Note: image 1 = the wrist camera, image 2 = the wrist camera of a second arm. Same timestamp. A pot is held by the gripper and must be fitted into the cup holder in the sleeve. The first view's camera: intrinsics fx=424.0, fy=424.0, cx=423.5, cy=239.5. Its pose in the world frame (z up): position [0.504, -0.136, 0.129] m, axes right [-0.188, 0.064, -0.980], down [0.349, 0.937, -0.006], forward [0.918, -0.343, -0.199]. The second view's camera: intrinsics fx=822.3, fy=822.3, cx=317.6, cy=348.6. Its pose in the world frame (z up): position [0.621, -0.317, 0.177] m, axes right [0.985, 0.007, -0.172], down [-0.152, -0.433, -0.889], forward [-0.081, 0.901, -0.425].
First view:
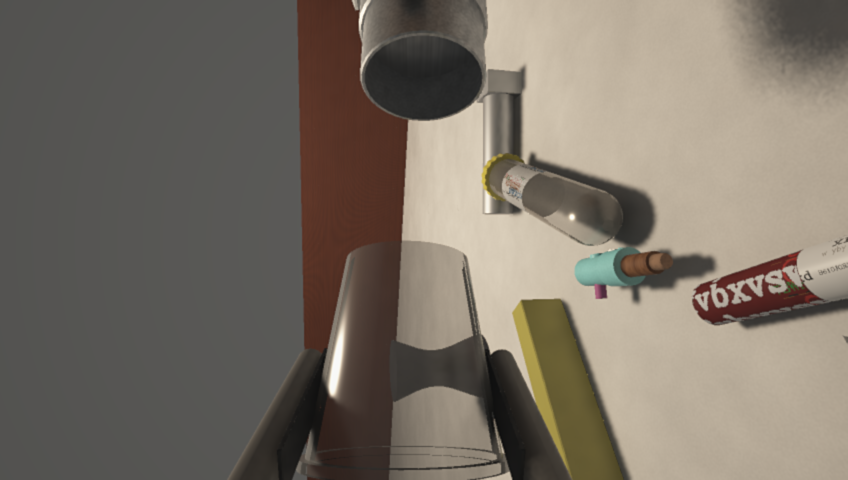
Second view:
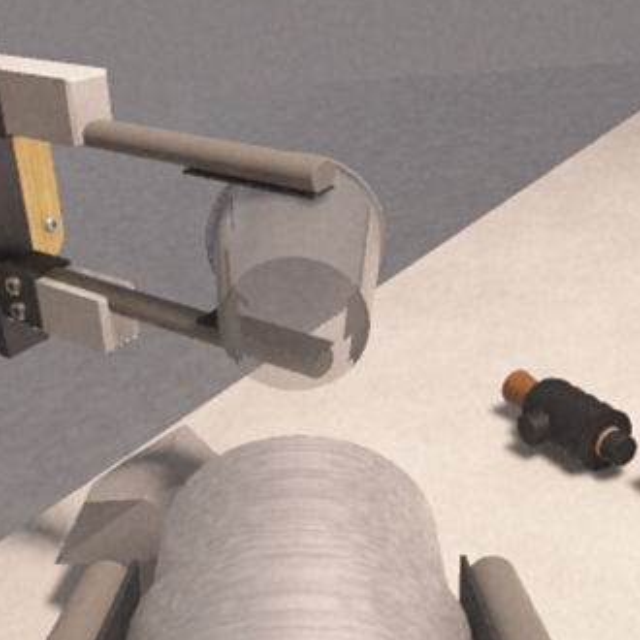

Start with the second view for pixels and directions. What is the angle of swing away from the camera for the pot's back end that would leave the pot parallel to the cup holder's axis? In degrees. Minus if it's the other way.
0
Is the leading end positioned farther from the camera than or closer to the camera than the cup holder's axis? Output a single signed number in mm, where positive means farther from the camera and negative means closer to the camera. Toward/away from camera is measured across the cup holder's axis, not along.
-3.8
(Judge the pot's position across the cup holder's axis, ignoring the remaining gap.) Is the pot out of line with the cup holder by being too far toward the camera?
Yes
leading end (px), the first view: (407, 262)
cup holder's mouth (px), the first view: (423, 82)
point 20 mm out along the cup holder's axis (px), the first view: (423, 138)
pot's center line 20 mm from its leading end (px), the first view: (406, 344)
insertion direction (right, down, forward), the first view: [0.00, -0.93, 0.36]
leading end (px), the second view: (294, 326)
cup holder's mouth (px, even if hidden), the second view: (300, 544)
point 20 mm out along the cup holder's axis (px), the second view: (301, 457)
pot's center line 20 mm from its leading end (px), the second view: (295, 284)
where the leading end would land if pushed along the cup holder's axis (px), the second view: (289, 523)
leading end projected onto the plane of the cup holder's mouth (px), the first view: (410, 78)
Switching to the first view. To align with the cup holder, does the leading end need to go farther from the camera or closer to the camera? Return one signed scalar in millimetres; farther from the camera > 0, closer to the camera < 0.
+1.6
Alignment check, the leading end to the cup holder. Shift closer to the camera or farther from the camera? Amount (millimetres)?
1.6 mm farther
